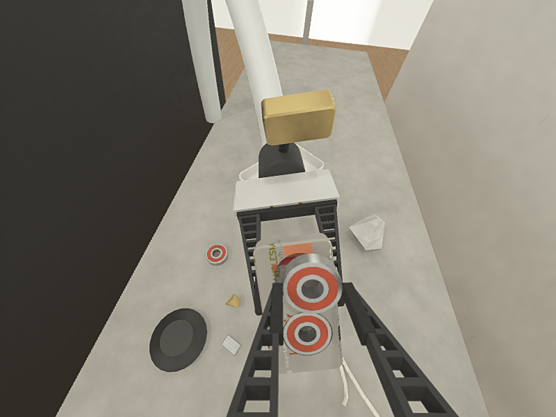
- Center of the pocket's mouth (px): [300, 277]
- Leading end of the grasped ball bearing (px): [310, 278]
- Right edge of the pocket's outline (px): [326, 272]
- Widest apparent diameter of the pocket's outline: 52 px
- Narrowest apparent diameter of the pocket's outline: 48 px
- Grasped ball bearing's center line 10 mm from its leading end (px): [312, 287]
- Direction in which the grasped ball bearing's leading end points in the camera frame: [0.05, -0.26, 0.96]
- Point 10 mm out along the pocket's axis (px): [301, 284]
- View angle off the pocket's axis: 28 deg
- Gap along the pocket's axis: 10.7 mm
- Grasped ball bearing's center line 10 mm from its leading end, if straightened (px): [312, 285]
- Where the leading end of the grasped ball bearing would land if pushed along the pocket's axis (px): [308, 271]
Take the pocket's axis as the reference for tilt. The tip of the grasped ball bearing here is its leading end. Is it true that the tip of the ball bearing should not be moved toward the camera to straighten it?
Yes
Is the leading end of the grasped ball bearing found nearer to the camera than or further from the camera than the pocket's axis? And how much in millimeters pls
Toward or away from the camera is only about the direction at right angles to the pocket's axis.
3.4 mm nearer
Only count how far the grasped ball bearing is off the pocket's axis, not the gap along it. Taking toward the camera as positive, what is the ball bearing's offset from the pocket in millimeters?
3.4 mm
